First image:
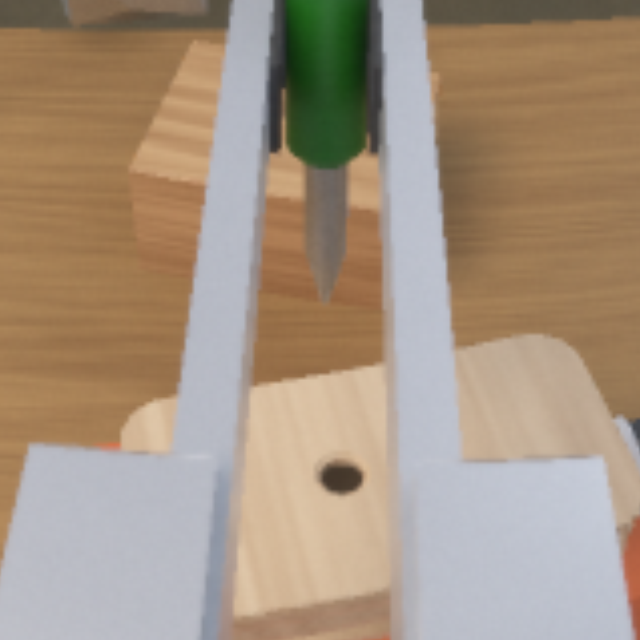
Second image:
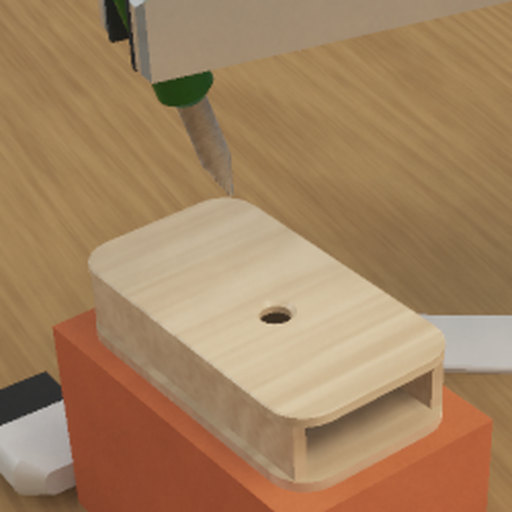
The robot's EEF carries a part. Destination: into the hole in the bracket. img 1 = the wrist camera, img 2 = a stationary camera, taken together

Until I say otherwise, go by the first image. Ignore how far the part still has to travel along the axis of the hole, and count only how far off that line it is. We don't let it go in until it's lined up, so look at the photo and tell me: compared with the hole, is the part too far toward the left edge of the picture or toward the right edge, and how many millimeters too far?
Toward the left edge, 3.6 mm

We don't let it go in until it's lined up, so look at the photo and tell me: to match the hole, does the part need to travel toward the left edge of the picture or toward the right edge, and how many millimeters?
Toward the right edge, 3.6 mm

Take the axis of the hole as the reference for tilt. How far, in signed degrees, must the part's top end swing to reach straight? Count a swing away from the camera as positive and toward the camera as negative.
-18°

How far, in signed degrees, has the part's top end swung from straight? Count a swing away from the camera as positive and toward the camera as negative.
+18°

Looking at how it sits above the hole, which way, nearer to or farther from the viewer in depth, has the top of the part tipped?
Away from the viewer

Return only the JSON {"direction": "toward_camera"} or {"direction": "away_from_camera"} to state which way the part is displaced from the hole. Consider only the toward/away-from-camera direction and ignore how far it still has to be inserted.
{"direction": "away_from_camera"}

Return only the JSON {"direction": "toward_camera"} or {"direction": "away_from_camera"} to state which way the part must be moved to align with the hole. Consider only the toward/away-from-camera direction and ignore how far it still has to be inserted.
{"direction": "toward_camera"}
